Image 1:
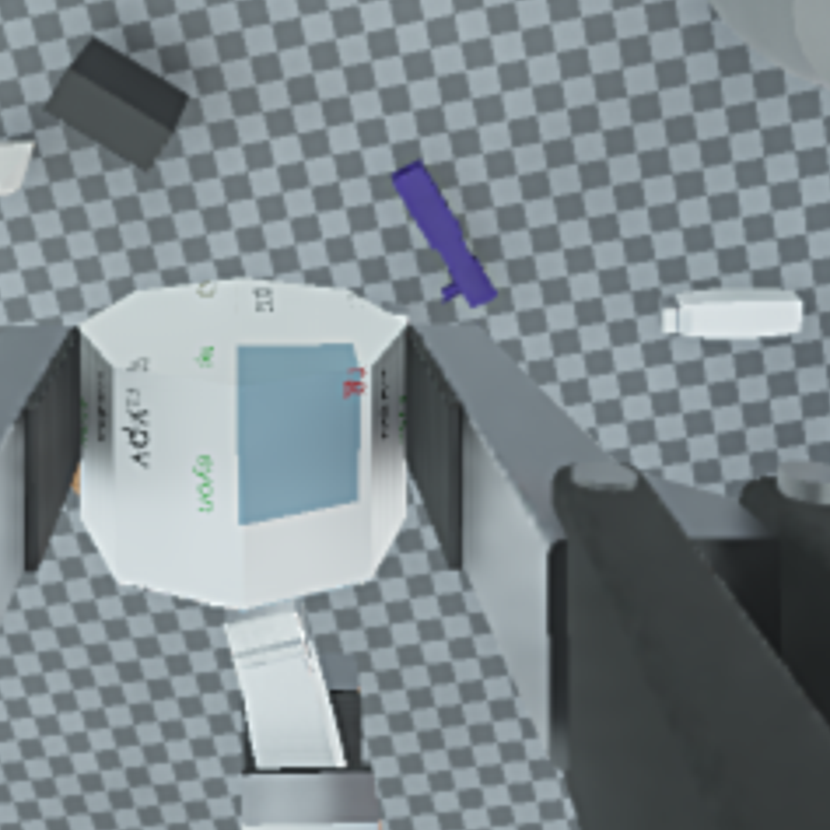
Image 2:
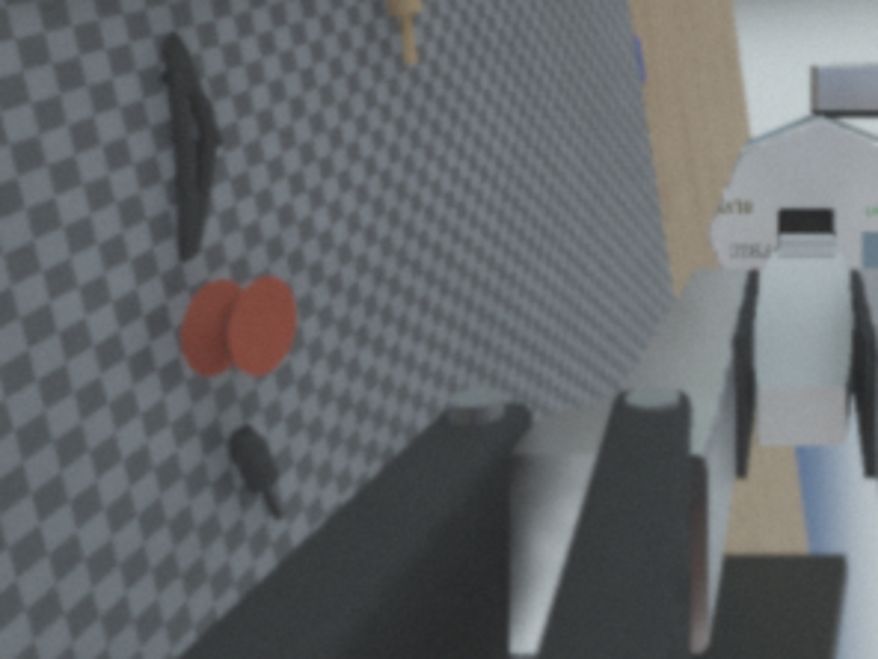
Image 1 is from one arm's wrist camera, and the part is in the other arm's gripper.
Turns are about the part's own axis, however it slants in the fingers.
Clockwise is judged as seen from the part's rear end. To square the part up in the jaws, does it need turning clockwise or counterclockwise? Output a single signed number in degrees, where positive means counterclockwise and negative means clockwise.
-0.1

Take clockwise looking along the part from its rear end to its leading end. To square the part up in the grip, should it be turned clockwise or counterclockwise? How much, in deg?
0.1° clockwise

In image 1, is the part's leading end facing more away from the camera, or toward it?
Toward
